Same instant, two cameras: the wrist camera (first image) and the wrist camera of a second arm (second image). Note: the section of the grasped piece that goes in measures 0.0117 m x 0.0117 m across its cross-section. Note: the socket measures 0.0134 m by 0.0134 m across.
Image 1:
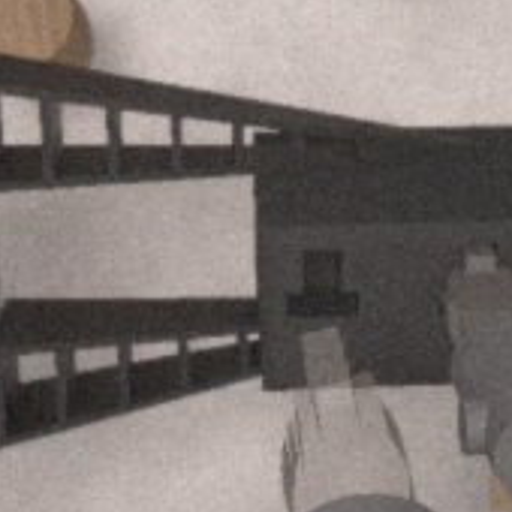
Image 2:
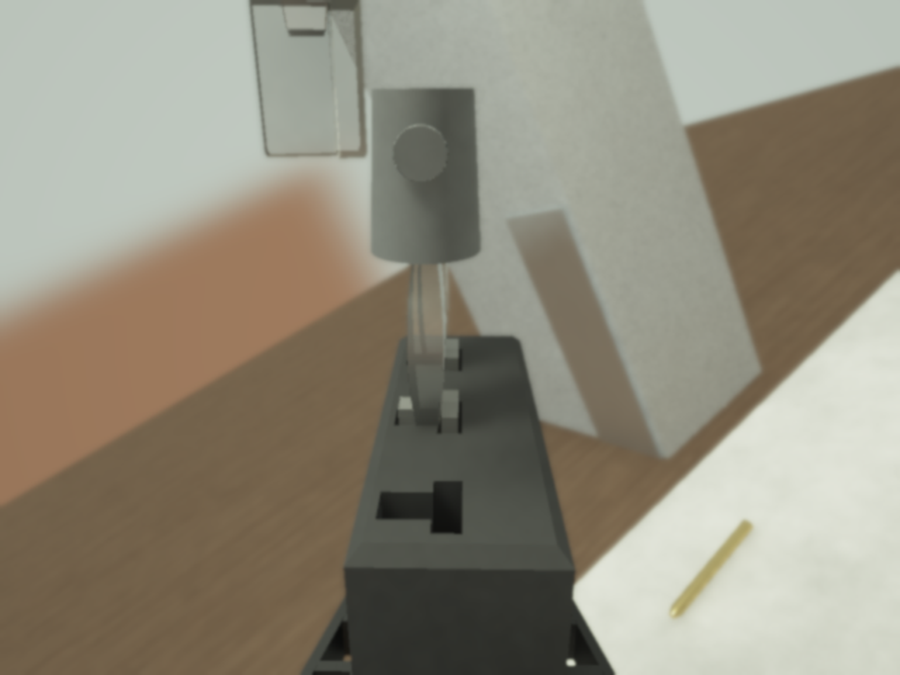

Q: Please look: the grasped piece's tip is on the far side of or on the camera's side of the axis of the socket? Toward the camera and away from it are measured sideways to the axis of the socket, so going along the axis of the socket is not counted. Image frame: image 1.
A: Camera's side

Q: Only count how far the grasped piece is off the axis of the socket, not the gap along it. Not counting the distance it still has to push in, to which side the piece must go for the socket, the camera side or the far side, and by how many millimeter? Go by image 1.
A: To the far side, 11.8 mm.

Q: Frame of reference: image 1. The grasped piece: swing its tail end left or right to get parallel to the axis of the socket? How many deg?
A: 0.1 deg left

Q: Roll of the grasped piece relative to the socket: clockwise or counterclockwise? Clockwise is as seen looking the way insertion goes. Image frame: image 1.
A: Counterclockwise

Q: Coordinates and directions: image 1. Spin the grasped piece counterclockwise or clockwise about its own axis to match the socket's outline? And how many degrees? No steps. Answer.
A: 12.9 deg clockwise
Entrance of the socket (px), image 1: (322,283)
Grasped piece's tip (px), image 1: (328,365)
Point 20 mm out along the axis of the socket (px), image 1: (330,332)
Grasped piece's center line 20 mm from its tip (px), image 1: (341,439)
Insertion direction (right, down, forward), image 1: [-0.07, -0.26, 0.96]
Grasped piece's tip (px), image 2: (315,154)
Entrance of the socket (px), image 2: (420,505)
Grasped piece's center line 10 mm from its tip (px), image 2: (309,65)
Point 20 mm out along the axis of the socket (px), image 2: (417,392)
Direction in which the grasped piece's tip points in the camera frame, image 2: [0.00, 0.93, 0.36]
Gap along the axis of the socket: 53.8 mm
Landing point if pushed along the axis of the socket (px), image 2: (344,516)
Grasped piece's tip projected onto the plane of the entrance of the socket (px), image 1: (305,225)
